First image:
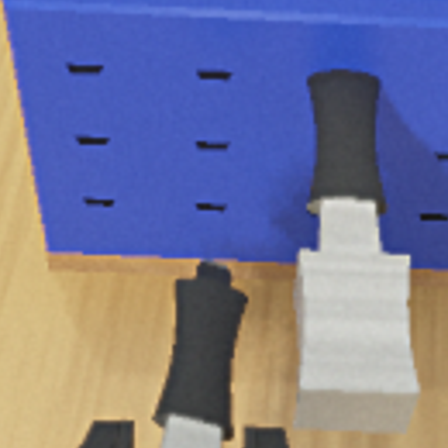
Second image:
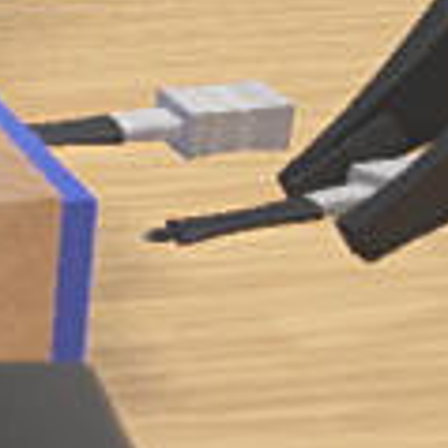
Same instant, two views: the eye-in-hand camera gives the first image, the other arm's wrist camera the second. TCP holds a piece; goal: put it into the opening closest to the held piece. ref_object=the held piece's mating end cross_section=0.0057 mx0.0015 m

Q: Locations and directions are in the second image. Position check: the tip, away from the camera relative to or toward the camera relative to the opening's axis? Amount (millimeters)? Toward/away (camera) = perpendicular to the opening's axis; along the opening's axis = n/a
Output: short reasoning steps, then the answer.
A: The second image: tip at (146, 238), opening at (19, 259)
The first image: tip at (214, 263), opening at (212, 146)
Let g be the gap along the axis, d the offset away from the second image's camera, and s the offset downward in the second image
s ≈ -1.2 mm
In the second image it looks 23.6 mm out along the axis: 0.94 g - 0.33 d = 23.6
In the first image it looks 1.3 mm across the axis (right is positive): 0.88 d - 0.47 s = 1.3
Solving: g = 25.4 mm, d = 0.8 mm
So: away, 0.8 mm
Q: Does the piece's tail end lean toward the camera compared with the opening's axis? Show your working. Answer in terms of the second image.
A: Tip at (146, 238)
30 mm back along its center line: (300, 209)
If it were straight, that would be at (294, 222)
The difference has a component of 9.1 px toward the camera
At about 2.89 px/mm, that's 9.1 / 2.89 = 3.1 mm
Its tail end leans asin(3.1 / 30) = 6° that way, so its tip points away from the camera
So: yes
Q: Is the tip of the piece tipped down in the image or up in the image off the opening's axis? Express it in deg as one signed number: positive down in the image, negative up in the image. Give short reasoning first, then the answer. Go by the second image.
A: Tip at (146, 238)
30 mm back along its center line: (300, 209)
If it were straight, that would be at (294, 222)
The difference has a component of 11.9 px up in the image
At about 5.31 px/mm, that's 11.9 / 5.31 = 2.2 mm
Its tail end leans asin(2.2 / 30) = 4° that way, so its tip points down in the image
So: +4
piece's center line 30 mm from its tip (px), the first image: (194, 418)
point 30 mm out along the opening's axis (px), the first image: (204, 290)
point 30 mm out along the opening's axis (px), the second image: (173, 242)
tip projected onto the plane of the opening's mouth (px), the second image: (16, 252)
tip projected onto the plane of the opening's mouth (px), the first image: (220, 143)
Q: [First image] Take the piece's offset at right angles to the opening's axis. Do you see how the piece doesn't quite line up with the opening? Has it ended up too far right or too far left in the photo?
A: It's ended up too far right.
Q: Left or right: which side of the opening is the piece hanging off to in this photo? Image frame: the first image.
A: right
